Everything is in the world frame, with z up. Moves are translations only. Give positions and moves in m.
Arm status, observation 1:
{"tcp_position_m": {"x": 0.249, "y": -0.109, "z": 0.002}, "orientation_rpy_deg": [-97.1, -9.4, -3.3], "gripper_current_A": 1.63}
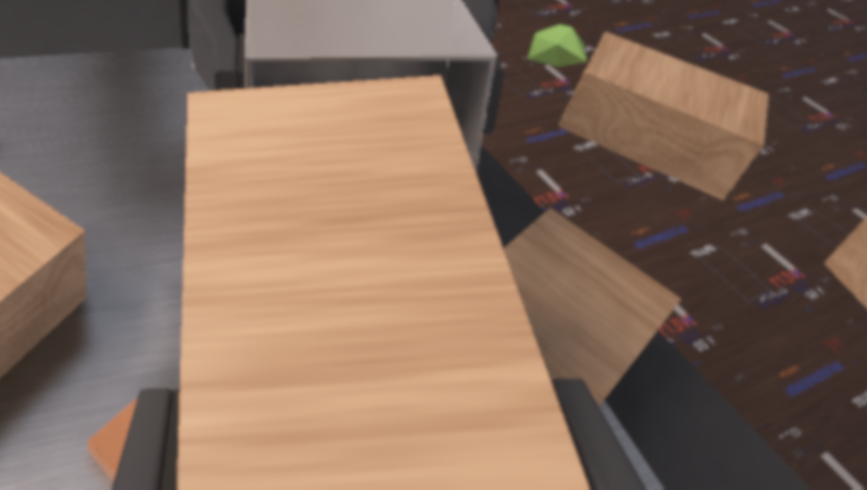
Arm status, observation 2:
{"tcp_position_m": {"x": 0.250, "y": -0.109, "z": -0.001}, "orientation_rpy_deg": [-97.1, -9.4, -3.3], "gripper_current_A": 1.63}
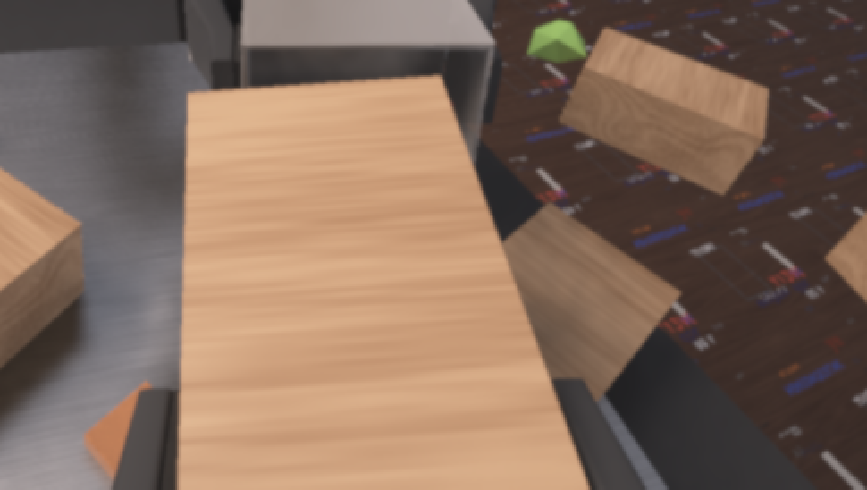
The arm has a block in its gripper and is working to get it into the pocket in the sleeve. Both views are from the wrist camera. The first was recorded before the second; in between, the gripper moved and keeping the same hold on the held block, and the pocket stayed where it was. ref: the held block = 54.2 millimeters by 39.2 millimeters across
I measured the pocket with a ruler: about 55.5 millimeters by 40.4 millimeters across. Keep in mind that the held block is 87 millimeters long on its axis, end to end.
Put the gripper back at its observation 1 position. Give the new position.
{"x": 0.249, "y": -0.109, "z": 0.002}
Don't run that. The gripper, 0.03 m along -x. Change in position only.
{"x": -0.030, "y": 0.000, "z": 0.000}
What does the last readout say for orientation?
[-97.1, -9.4, -3.3]
